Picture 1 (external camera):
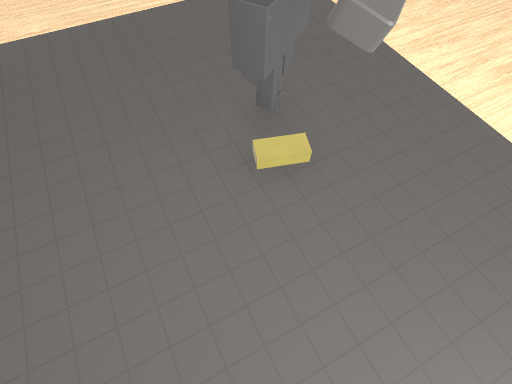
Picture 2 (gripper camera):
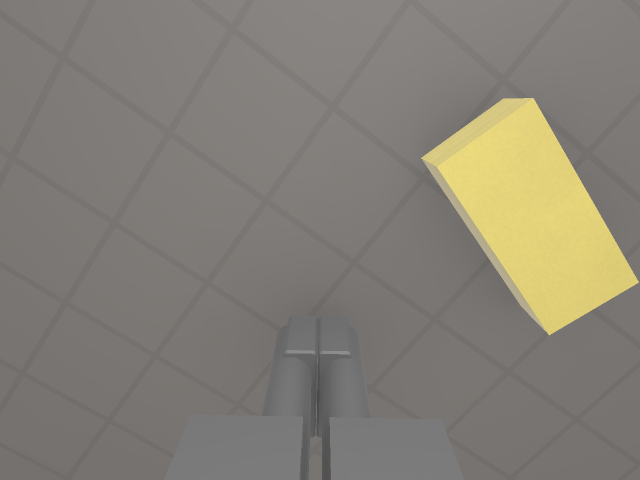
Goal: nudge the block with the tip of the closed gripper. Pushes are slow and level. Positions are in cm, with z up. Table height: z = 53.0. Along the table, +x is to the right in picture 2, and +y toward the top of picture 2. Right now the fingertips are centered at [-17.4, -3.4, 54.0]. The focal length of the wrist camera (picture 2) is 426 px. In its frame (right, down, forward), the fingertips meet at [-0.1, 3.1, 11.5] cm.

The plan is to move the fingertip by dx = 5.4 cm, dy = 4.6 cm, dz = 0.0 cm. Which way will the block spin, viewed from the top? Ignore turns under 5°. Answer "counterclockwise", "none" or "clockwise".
clockwise
